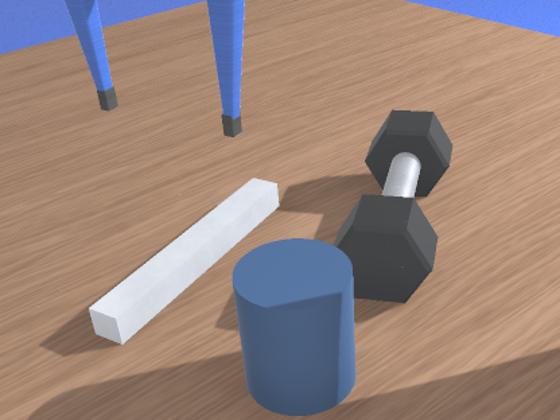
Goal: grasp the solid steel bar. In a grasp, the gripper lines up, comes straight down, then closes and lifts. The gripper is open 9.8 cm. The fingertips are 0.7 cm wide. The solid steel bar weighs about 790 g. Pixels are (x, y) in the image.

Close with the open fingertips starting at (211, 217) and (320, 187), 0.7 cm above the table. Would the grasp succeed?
No.
